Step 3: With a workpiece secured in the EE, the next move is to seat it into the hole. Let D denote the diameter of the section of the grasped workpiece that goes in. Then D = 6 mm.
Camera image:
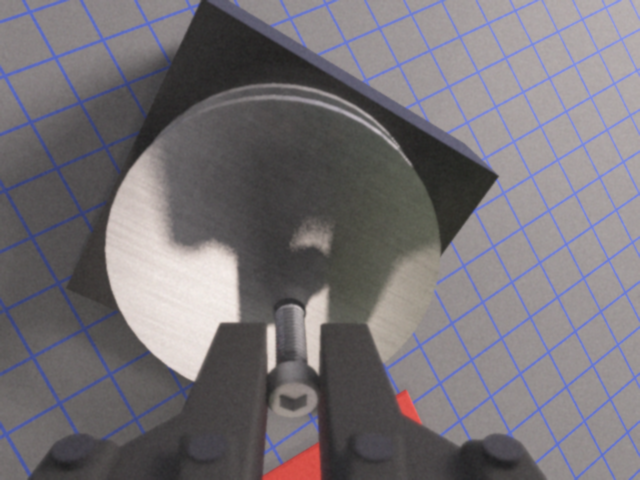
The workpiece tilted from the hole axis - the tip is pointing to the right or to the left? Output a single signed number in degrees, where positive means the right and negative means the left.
-2
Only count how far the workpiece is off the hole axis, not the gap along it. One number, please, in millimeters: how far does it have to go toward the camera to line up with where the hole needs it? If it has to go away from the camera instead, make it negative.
-0.6 mm
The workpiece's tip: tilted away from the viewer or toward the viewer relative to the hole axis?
toward
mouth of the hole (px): (289, 312)
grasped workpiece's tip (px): (289, 315)
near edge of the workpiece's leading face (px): (289, 304)
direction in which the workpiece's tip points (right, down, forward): [-0.07, -0.52, 0.85]
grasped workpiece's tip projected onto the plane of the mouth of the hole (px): (289, 310)
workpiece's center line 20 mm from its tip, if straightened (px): (289, 377)
